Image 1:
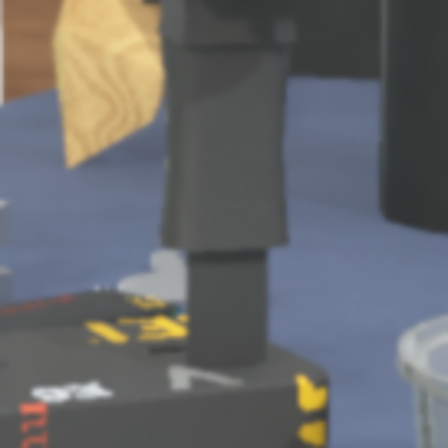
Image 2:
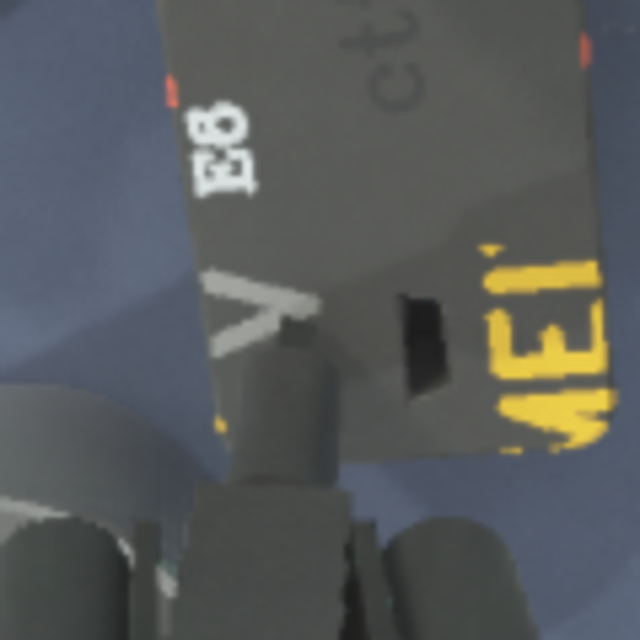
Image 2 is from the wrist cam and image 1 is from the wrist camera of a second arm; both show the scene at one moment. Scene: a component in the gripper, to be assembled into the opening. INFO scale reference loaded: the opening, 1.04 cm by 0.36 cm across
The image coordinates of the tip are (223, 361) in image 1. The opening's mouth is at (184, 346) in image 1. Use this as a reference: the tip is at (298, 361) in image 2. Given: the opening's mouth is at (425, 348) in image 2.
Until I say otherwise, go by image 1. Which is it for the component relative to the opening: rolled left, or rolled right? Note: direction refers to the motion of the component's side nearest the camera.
Left
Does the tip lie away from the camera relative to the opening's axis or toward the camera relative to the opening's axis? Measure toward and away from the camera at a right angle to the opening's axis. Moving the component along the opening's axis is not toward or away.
Toward
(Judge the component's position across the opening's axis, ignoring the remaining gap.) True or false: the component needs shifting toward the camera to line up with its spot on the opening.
False
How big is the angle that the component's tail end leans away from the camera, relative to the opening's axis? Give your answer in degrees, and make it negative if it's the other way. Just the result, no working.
0
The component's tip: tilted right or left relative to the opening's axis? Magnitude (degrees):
0°
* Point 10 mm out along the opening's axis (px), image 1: (185, 265)
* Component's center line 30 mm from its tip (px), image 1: (225, 104)
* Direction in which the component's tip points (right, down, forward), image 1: [-0.01, 0.97, 0.23]
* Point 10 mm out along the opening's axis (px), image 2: (425, 394)
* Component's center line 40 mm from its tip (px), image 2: (269, 581)
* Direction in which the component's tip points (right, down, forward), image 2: [0.12, -0.33, 0.94]
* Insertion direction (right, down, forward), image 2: [0.11, -0.33, 0.94]
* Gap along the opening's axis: 0.6 mm
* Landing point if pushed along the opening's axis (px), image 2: (299, 358)
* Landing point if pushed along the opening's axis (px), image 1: (223, 367)
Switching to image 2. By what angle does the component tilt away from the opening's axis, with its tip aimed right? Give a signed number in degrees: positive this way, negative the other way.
0
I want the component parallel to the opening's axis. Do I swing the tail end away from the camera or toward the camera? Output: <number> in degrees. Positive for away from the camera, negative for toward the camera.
0
